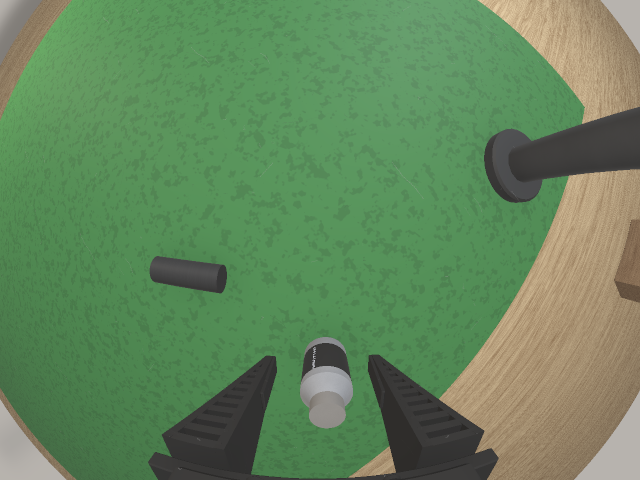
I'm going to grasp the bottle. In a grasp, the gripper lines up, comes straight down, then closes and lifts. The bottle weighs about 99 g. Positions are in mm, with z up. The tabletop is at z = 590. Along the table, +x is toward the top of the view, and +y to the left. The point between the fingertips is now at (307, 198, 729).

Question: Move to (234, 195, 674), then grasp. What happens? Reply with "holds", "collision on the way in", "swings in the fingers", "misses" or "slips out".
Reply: holds
